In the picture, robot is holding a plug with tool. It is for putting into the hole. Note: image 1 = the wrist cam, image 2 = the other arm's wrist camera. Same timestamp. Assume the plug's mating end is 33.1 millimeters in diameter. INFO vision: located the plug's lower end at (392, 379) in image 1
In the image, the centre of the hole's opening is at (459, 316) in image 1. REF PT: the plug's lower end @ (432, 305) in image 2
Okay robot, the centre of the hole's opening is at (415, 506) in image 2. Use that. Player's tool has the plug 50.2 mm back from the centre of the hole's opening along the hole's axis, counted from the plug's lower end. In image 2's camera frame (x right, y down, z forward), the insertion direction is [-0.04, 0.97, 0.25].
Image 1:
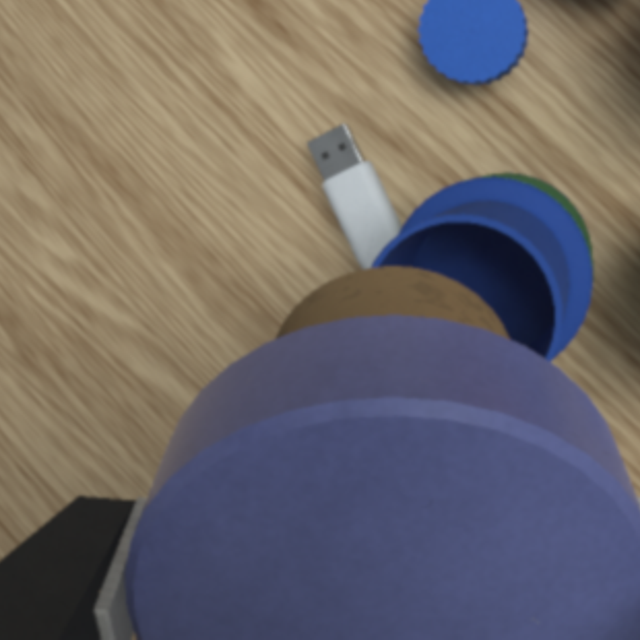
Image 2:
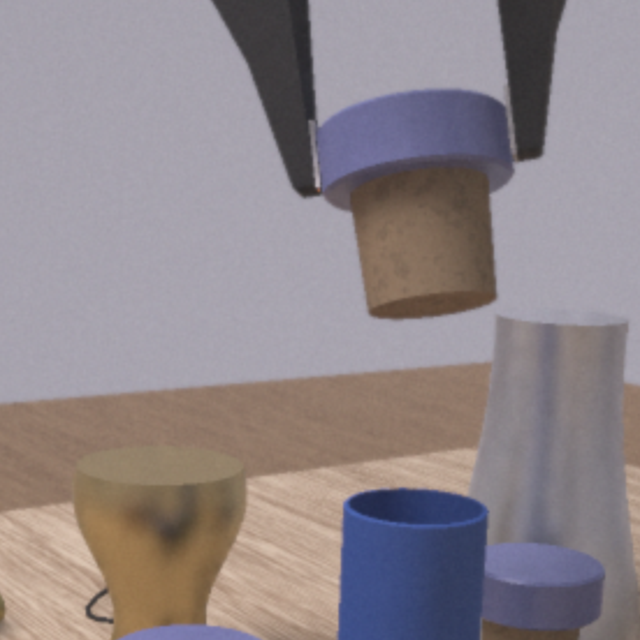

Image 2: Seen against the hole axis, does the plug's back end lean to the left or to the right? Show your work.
Leading end at (432, 305)
30 mm back along its center line: (418, 183)
If it were straight, that would be at (439, 178)
The difference has a component of 21.2 px to the left
At about 4.21 px/mm, that's 21.2 / 4.21 = 5.0 mm
Its back end leans asin(5.0 / 30) = 10° that way, so its leading end points to the right
Final answer: Left
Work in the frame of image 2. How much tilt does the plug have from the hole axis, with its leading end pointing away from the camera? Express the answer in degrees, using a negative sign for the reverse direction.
-17
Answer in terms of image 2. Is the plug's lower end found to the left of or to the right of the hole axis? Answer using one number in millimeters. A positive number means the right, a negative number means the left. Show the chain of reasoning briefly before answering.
Leading end at (432, 305), hole at (415, 506)
Gap along the axis ≈ 50.2 mm
Pushed straight in, it lands at (421, 506)
Its miss has a component of 5.3 px to the right
Scale that way ≈ 4.02 px/mm
Offset = 5.3 / 4.02 = 1.3 mm
Final answer: 1.3
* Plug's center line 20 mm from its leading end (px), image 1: (392, 468)
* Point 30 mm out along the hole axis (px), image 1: (430, 351)
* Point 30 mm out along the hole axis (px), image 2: (422, 387)
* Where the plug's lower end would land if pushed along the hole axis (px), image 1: (451, 313)
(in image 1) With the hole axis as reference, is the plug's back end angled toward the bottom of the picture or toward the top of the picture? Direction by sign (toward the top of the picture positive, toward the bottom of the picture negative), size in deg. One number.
-16
